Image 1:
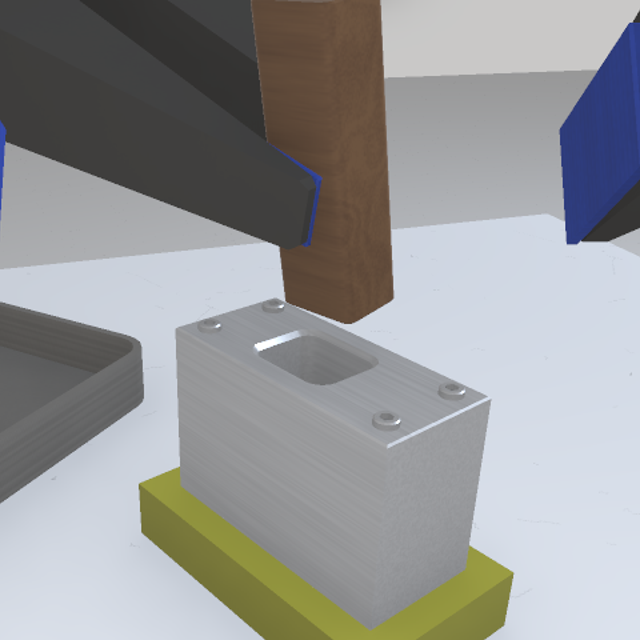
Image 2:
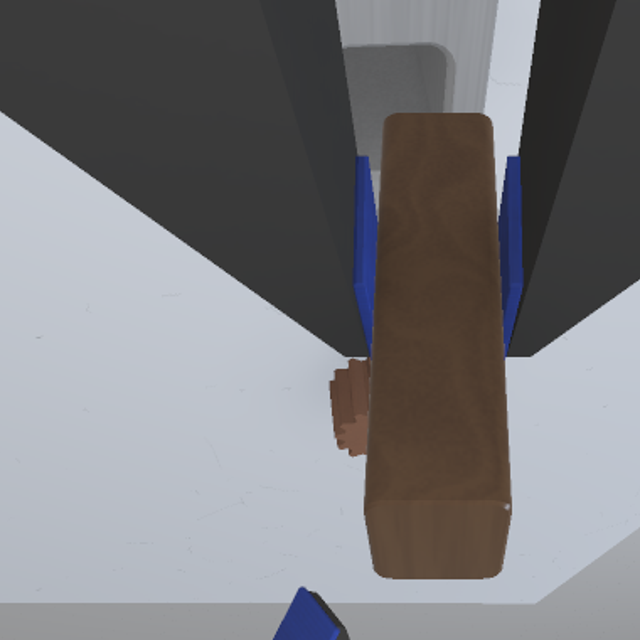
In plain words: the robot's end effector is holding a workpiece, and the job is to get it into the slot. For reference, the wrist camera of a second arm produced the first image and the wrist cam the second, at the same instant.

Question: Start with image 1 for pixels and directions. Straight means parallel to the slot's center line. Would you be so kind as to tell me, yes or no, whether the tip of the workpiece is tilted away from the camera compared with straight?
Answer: Yes

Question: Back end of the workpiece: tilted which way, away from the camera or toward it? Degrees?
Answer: Toward the camera, 5°

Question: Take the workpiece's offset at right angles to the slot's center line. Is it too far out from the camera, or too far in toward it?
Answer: Too far out from the camera, 4 mm.

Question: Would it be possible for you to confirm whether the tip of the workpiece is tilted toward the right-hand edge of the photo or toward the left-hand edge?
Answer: It is tilted toward the right-hand edge.

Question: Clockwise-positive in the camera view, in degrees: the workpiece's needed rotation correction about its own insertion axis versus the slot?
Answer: 3°

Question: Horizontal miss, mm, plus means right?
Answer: 4 mm
